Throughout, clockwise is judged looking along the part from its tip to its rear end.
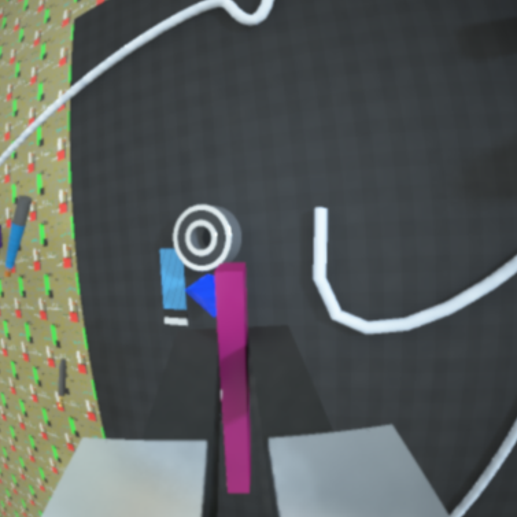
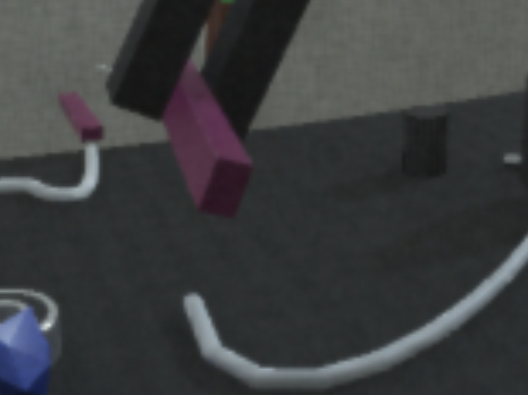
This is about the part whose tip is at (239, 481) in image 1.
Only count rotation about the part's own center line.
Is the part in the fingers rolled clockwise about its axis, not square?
No
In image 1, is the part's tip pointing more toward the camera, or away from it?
Away
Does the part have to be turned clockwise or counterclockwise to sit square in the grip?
Clockwise
